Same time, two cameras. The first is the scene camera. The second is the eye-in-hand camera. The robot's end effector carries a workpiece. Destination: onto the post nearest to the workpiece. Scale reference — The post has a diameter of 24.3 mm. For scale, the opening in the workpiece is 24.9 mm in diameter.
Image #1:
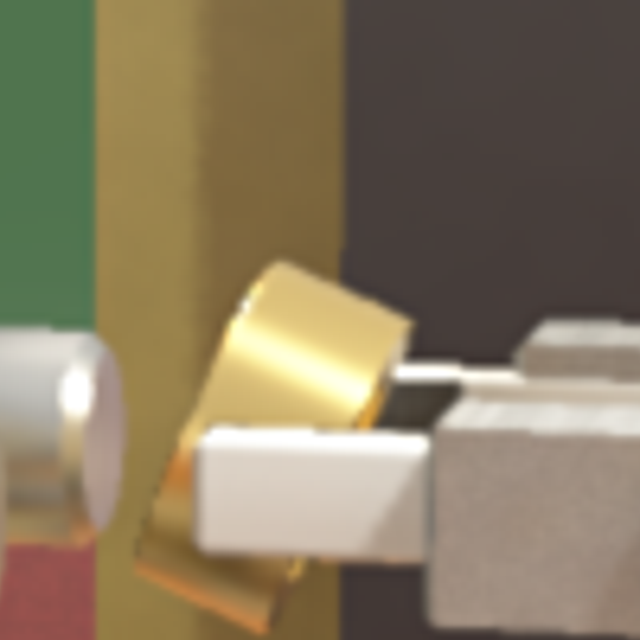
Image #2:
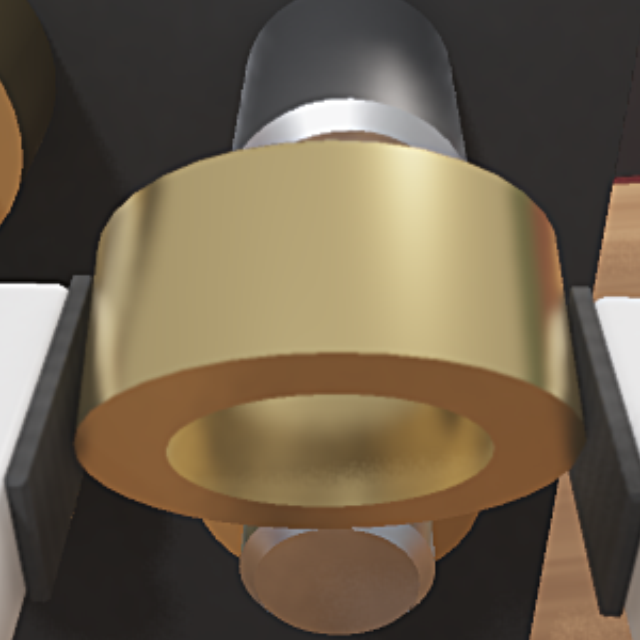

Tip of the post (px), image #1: (103, 440)
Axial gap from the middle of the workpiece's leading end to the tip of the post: 12.3 mm
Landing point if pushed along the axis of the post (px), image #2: (329, 189)
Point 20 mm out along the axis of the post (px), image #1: (277, 447)
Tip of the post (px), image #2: (348, 220)
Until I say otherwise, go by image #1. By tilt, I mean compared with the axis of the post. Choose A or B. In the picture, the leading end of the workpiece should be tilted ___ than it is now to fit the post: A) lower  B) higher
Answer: A
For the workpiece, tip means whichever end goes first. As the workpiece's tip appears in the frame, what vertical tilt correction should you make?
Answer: Tip tilted down
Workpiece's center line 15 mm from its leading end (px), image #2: (329, 440)
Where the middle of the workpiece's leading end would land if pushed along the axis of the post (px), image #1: (100, 412)
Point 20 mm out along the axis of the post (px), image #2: (348, 363)
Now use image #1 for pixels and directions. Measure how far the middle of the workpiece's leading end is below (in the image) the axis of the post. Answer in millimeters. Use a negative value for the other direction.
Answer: -3.2
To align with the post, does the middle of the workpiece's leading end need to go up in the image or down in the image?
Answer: Down
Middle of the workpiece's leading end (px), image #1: (206, 416)
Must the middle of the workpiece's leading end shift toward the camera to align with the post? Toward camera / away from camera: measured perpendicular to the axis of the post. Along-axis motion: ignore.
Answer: No
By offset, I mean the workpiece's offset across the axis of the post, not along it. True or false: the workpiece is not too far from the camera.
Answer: True
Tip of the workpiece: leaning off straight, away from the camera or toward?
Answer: Toward
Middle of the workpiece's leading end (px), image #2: (327, 269)
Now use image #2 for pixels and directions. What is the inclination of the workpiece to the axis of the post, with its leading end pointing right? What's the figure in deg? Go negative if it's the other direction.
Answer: -1.7
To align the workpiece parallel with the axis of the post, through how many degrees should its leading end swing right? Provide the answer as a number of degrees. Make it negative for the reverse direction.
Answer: 1.7
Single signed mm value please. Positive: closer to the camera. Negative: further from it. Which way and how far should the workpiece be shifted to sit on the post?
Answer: -3.5
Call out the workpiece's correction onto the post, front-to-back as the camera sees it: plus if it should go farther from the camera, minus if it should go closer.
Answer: +3.5 mm
